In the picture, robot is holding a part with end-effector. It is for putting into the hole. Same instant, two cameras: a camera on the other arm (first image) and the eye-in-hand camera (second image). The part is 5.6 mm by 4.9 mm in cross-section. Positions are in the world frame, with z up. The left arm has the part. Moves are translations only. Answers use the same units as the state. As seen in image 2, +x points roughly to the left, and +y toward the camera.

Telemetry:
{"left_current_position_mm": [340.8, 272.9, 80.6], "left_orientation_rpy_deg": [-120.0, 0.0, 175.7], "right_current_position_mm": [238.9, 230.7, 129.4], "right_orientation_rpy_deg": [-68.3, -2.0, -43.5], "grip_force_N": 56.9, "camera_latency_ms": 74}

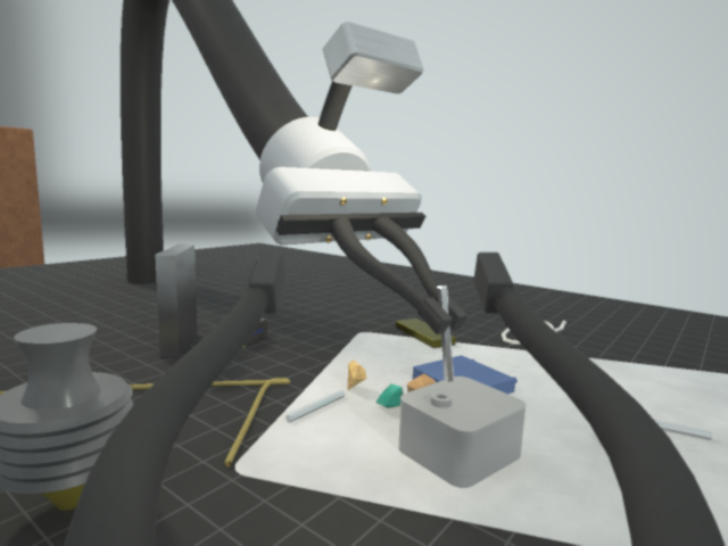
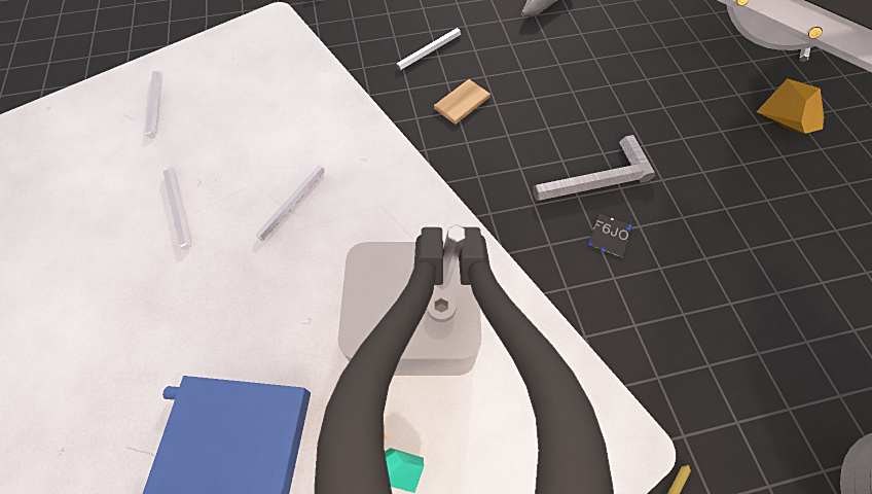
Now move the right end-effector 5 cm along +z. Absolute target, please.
[238.9, 230.7, 179.4]

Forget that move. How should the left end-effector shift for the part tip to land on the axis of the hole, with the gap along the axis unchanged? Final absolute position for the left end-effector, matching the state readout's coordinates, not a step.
[341.3, 277.8, 80.6]
